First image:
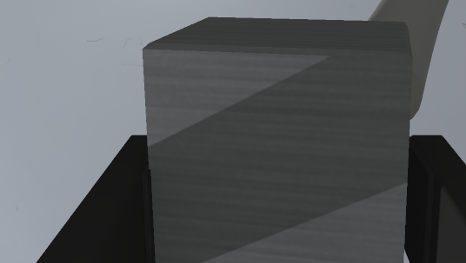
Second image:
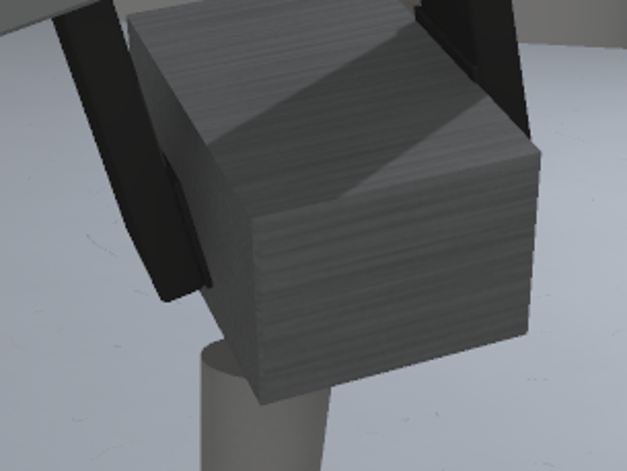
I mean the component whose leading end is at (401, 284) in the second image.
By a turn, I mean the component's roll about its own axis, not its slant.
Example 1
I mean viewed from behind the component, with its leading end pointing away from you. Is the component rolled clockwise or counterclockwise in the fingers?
counterclockwise
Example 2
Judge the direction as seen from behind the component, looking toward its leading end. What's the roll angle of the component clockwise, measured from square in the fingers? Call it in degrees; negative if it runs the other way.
-11
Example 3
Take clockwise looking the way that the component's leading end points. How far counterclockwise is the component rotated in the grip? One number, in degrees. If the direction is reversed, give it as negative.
11
